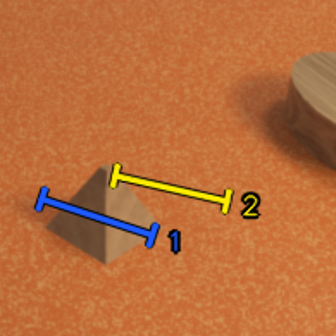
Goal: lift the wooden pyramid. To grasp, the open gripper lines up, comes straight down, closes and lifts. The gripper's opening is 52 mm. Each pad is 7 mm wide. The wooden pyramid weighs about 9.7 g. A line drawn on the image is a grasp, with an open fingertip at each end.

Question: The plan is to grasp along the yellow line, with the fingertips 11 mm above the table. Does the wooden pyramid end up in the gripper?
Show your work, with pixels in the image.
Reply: Open fingertips: (115, 175) and (226, 201)
Way in: clear.
Between the pads: nothing. They close 6 mm to the side of it.
Answer: No.
